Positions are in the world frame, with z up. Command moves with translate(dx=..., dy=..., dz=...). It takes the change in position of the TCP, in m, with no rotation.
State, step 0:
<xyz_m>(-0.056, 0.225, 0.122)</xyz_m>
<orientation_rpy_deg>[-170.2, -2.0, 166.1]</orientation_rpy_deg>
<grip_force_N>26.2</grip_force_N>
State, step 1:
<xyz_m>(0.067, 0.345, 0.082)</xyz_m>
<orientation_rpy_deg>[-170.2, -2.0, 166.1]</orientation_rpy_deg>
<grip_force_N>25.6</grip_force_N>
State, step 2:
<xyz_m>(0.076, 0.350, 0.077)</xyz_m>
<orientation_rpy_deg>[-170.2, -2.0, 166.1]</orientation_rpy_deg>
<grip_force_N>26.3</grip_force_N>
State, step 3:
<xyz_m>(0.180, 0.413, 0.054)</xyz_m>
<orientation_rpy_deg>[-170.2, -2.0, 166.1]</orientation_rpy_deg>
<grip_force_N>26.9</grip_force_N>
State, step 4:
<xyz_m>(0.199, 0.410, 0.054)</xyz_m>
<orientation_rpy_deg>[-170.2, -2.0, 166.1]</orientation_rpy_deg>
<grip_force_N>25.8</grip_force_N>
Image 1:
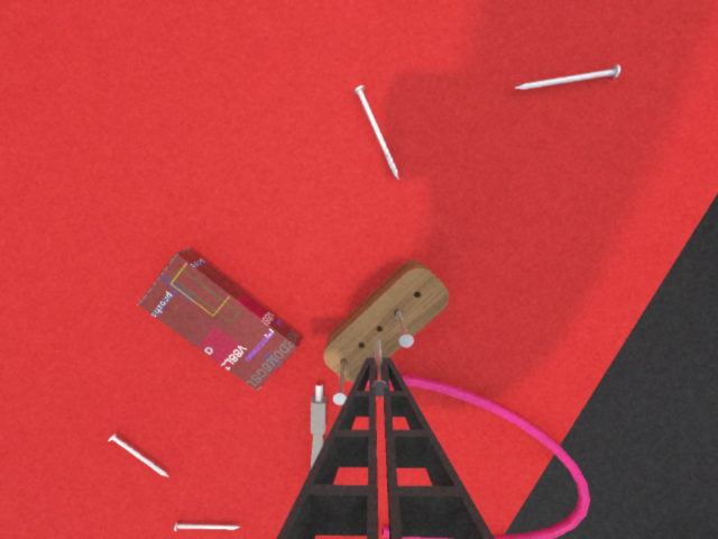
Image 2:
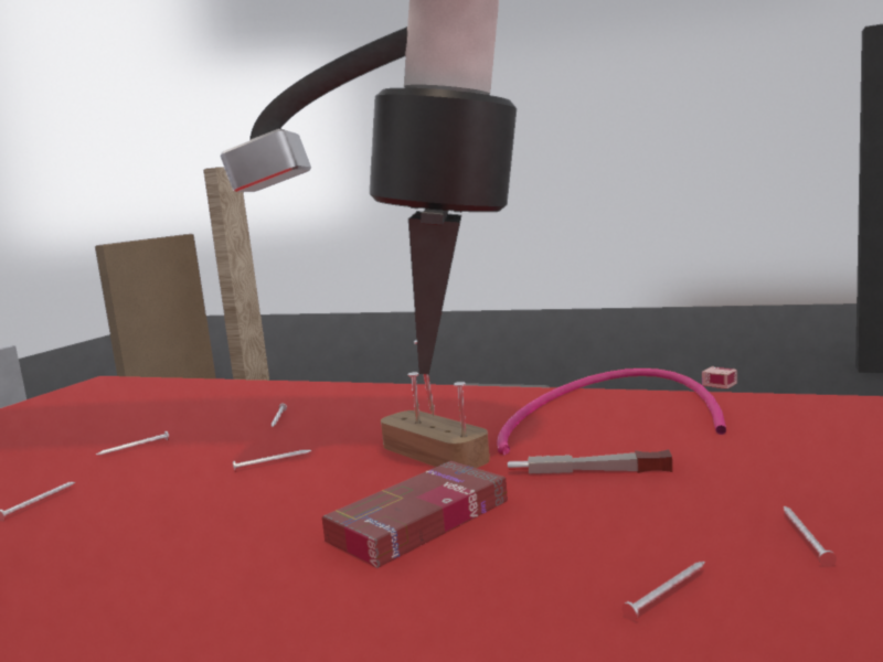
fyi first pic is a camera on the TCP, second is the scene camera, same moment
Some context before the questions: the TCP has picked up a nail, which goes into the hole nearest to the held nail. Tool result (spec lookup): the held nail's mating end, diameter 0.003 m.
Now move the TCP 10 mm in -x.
translate(dx=-0.010, dy=0.000, dz=0.000)
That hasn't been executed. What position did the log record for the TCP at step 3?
(0.180, 0.413, 0.054)
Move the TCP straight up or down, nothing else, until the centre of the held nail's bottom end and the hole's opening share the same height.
translate(dx=0.000, dy=0.000, dz=-0.007)
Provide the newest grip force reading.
25.8 N
